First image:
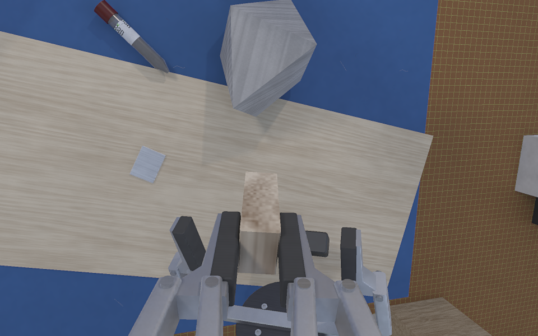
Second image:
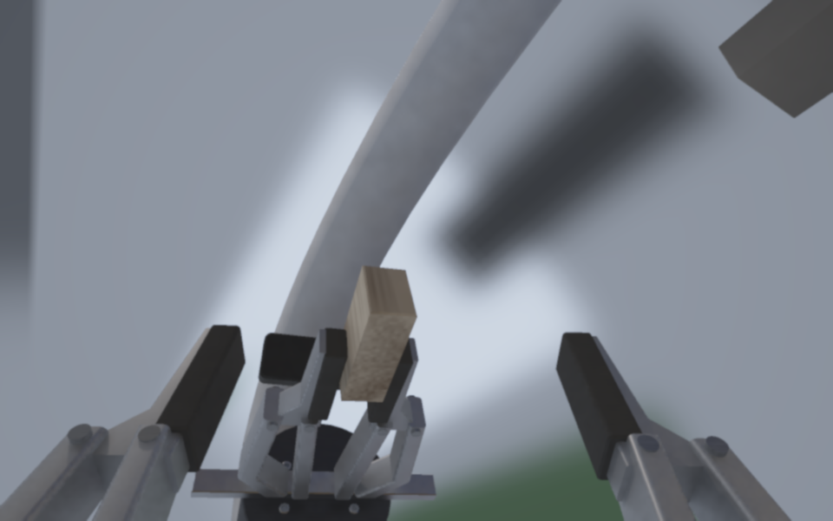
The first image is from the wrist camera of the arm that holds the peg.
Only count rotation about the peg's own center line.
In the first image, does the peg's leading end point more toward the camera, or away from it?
away
